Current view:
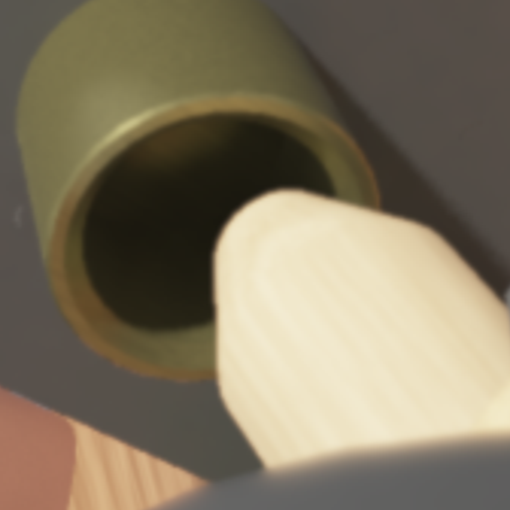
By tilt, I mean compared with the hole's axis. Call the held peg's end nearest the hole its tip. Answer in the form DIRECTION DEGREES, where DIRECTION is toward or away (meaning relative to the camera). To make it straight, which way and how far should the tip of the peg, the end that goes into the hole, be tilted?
away 7

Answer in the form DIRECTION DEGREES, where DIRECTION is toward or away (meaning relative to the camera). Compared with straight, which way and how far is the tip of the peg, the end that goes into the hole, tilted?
toward 7

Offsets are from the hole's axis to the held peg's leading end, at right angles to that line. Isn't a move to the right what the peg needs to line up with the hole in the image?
No

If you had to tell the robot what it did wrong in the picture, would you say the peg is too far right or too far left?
I'd say it's too far right.

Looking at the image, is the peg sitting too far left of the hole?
No

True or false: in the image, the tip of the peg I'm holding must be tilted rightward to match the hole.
True

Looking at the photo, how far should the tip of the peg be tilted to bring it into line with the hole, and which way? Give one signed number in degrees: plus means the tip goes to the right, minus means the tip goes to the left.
10°
